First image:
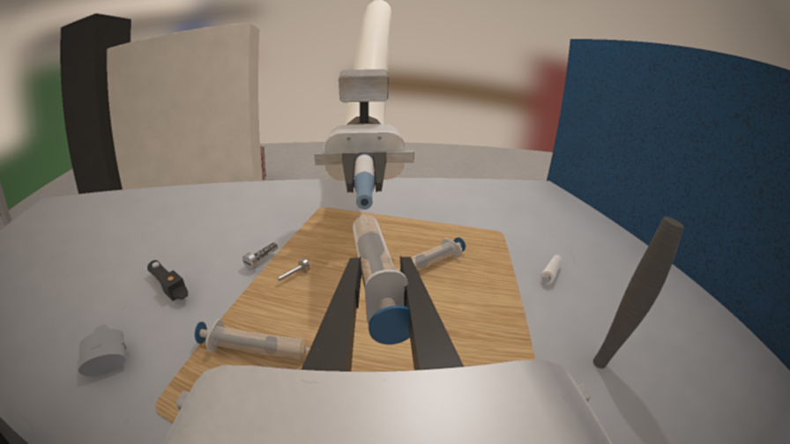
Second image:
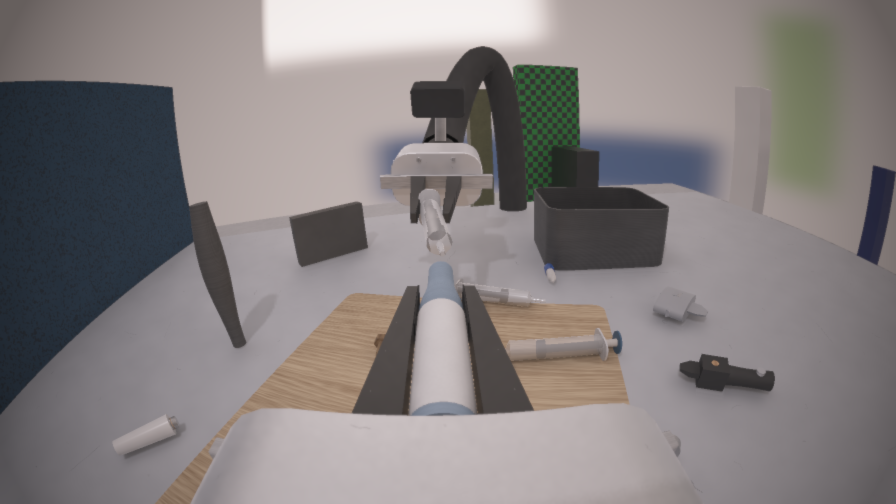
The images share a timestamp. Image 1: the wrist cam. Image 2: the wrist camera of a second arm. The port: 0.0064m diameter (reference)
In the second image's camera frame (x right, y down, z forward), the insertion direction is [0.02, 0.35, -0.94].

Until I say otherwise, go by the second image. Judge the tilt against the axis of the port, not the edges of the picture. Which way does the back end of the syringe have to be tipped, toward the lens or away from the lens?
Away from the lens
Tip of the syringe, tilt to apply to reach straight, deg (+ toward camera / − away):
3°
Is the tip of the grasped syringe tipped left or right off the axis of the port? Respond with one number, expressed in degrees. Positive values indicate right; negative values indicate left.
6
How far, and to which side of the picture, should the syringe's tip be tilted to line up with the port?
6° to the left
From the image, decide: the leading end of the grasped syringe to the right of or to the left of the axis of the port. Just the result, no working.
right
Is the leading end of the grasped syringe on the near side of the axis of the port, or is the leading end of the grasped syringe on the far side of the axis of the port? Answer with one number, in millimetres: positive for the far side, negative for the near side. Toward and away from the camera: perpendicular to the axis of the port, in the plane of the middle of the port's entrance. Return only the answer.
-1
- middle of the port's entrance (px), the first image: (364, 202)
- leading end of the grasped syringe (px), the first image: (362, 216)
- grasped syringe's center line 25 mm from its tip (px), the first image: (367, 231)
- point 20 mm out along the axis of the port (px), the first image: (364, 213)
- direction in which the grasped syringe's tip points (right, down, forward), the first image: [-0.20, -0.40, 0.89]
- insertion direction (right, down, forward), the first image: [-0.09, -0.45, 0.89]
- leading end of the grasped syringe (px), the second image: (442, 254)
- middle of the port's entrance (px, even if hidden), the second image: (440, 272)
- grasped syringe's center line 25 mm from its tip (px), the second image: (438, 238)
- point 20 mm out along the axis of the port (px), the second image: (440, 258)
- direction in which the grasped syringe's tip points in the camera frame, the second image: [0.13, 0.39, -0.91]
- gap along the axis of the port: 25 mm
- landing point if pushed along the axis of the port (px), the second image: (443, 271)
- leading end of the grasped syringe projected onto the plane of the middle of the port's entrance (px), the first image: (362, 201)
